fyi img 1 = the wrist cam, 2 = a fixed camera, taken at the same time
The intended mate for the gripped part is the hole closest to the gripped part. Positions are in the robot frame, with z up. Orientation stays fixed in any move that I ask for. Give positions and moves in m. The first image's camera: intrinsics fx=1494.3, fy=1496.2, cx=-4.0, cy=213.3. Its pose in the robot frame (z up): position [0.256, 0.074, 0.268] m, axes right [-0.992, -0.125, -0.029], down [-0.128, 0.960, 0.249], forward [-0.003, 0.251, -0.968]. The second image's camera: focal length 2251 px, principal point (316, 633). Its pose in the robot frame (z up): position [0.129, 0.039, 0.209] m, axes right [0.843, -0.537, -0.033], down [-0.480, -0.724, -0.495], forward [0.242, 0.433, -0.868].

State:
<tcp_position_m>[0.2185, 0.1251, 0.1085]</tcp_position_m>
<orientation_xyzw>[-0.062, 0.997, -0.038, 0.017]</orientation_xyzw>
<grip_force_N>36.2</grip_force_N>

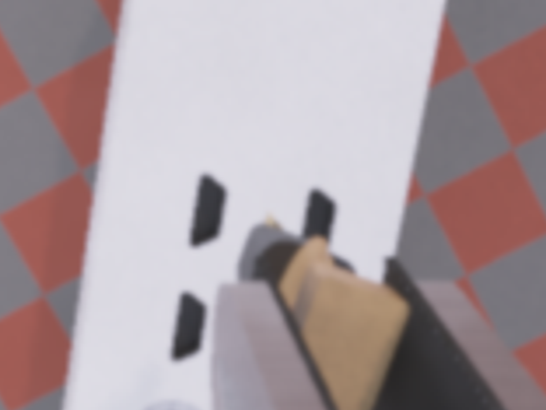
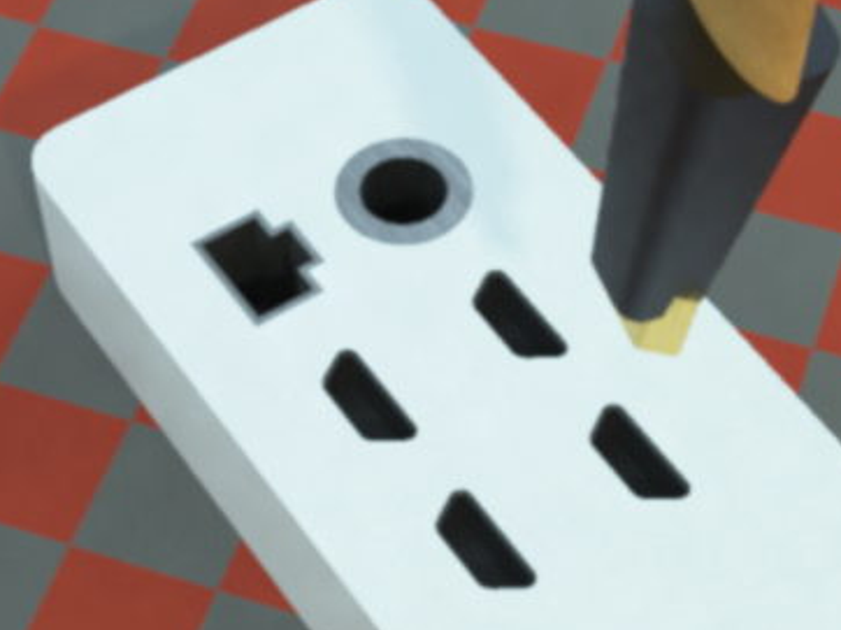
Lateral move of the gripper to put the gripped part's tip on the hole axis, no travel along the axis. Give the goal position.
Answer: [0.2235, 0.1275, 0.1085]
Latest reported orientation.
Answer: [-0.062, 0.997, -0.038, 0.017]
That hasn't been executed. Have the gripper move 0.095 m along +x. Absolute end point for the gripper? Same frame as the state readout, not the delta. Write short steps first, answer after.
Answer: Now at [0.2185, 0.1251, 0.1085]
Move by [0.0950, 0.0000, 0.0000]
x: 0.2185 + 0.0950 = 0.3135
y: 0.1251 + 0.0000 = 0.1251
z: 0.1085 + 0.0000 = 0.1085
So: [0.3135, 0.1251, 0.1085]
